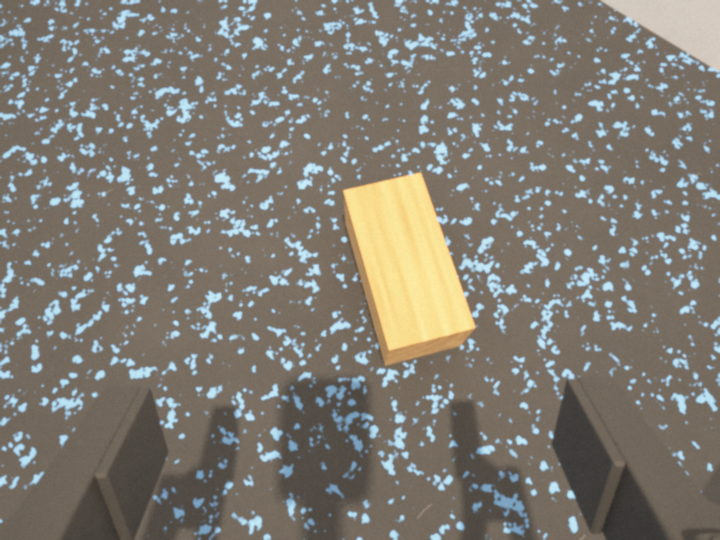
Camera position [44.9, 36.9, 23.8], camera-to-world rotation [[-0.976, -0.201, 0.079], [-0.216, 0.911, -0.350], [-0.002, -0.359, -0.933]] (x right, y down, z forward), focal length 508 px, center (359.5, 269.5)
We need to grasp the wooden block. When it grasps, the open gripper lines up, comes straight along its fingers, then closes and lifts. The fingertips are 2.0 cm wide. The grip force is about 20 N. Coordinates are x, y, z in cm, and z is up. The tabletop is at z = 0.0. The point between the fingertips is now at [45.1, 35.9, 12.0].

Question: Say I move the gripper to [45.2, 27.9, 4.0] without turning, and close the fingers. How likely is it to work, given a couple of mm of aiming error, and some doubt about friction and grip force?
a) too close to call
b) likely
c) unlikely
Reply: a
